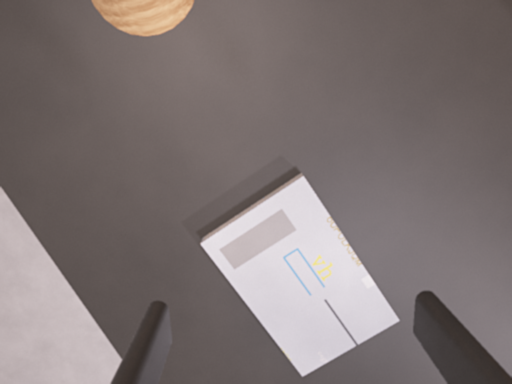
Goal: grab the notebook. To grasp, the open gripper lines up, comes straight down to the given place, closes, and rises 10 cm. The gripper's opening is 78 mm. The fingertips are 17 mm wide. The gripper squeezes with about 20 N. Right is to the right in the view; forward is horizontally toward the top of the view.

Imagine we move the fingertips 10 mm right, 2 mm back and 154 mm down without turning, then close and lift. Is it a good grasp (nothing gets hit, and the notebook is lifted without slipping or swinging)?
No

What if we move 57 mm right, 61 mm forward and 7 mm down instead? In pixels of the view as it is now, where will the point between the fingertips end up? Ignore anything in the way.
[481, 124]

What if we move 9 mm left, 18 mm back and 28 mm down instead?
[261, 319]
